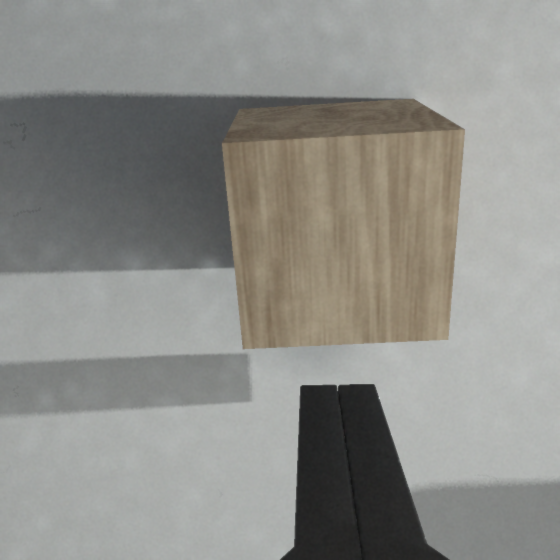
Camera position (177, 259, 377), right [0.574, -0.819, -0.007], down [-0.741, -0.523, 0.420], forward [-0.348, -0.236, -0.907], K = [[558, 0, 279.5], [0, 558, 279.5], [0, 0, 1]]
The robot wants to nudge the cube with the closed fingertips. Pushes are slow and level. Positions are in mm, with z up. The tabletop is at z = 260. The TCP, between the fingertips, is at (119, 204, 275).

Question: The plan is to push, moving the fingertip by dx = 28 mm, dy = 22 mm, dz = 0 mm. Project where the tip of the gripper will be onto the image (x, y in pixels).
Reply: (336, 267)

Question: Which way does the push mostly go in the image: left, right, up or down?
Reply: up

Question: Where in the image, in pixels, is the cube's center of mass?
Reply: (334, 214)

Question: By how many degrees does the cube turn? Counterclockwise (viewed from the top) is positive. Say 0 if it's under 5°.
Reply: 0

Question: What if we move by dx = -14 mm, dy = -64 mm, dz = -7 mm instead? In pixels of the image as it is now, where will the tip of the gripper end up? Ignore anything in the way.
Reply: (487, 537)

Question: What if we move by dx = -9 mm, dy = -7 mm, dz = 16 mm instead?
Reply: (342, 506)

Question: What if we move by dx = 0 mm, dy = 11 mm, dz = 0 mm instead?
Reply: (295, 386)
